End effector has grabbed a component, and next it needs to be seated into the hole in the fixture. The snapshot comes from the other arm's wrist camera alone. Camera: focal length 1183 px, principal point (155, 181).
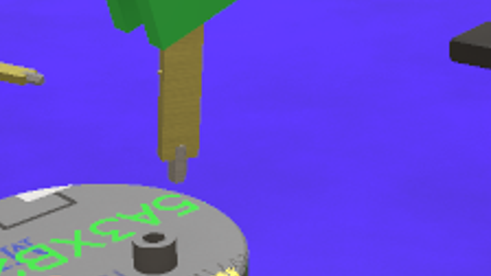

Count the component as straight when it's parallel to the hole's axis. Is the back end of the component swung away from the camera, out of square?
No
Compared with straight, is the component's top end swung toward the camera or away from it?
The top end is swung toward the camera.
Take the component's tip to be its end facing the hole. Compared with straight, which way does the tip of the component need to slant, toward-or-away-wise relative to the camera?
Toward the camera
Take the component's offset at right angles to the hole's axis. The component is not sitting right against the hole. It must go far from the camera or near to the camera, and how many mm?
Near to the camera, by 19.3 mm.
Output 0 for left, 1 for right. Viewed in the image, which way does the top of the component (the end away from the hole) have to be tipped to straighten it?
0
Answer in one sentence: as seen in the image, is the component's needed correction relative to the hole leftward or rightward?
Its needed correction is leftward.
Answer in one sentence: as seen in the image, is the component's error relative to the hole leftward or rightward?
Its error is rightward.
